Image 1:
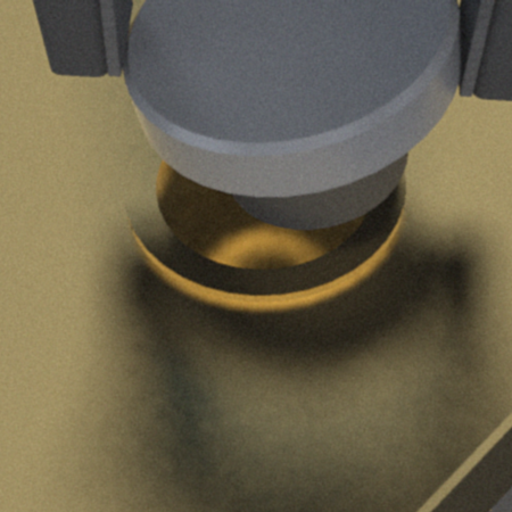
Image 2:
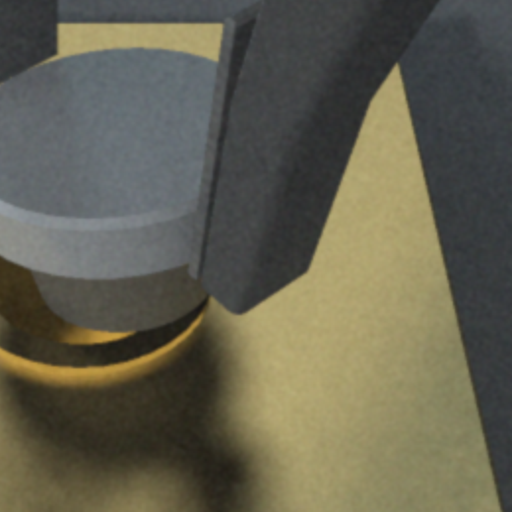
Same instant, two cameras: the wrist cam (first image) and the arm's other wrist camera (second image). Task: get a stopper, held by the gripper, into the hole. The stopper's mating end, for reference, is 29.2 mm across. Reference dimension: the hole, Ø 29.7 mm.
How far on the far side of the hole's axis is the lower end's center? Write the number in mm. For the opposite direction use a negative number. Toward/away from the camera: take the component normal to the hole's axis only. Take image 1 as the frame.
2.1
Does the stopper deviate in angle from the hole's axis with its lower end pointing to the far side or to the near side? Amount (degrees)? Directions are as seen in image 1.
Near side, 1.1 deg
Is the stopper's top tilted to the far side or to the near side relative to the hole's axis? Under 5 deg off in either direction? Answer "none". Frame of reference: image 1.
none
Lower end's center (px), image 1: (316, 158)
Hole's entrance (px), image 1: (264, 181)
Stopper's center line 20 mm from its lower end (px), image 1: (290, 45)
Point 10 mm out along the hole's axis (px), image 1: (262, 130)
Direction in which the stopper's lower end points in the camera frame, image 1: [0.19, 0.56, 0.81]
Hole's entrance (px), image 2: (82, 265)
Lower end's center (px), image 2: (127, 273)
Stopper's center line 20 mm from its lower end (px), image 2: (114, 150)
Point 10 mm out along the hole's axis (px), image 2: (80, 213)
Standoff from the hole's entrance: 2.1 mm
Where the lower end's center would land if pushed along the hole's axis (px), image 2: (126, 283)
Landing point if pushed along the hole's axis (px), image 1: (316, 168)
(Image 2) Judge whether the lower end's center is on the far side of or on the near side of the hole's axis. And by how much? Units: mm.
Near side, 3.7 mm
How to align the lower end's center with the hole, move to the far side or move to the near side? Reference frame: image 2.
Far side
